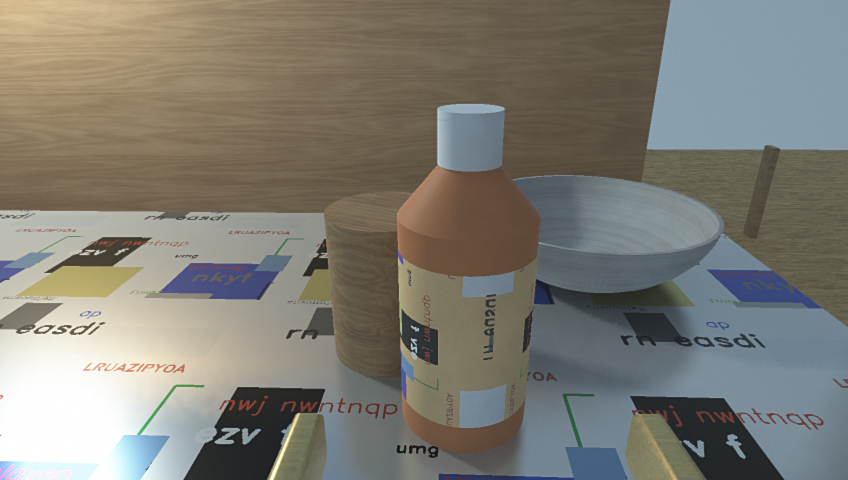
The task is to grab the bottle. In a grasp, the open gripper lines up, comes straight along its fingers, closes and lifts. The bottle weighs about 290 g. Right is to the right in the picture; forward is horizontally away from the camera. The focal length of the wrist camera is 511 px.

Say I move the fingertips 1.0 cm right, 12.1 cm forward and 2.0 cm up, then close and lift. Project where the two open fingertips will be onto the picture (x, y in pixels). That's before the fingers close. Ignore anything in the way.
(396, 188) and (554, 188)

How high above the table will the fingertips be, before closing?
12.4 cm

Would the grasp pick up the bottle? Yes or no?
No

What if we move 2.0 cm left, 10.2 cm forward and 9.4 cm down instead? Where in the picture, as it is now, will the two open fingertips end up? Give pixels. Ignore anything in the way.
(337, 430) and (478, 431)

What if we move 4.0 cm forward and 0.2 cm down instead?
(350, 339) and (576, 339)

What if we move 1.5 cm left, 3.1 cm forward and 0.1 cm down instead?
(292, 355) and (532, 355)

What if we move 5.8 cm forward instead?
(357, 304) and (562, 304)

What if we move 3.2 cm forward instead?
(346, 349) and (585, 350)

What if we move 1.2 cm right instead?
(377, 434) and (680, 435)
